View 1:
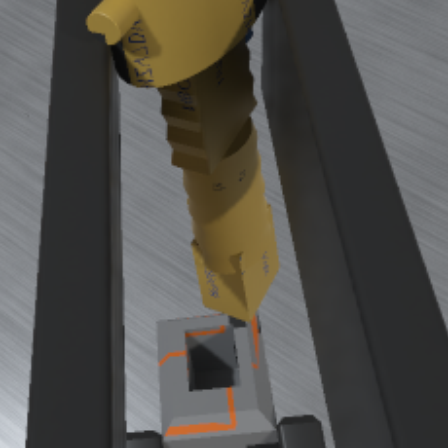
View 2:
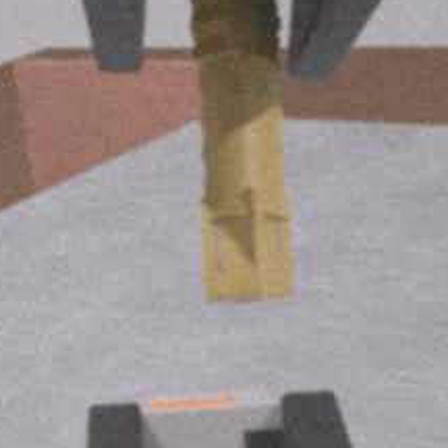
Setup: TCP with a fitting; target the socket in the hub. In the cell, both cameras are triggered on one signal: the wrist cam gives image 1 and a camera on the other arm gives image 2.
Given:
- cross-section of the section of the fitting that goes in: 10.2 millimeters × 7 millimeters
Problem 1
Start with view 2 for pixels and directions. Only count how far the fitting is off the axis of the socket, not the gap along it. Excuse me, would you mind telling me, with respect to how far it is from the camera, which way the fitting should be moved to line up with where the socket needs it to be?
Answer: Nearer the camera
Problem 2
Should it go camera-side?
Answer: Yes.
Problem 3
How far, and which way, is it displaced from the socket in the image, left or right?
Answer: 5.9 mm right
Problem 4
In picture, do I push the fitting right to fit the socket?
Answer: No
